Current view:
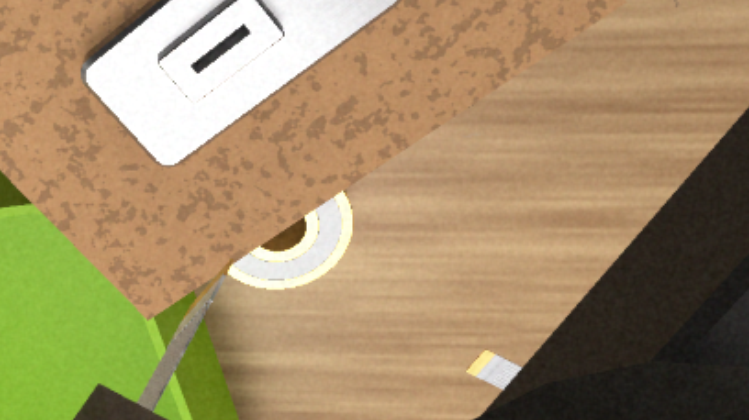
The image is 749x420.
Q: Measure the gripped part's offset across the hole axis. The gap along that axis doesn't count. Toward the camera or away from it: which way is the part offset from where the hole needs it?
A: Away
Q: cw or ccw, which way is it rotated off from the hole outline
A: ccw
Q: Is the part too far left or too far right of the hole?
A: left
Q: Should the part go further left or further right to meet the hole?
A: right
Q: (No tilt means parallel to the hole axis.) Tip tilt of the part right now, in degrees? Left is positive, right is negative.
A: -18.3°
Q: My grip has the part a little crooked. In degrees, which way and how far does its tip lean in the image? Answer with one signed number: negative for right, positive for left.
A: -18.3°
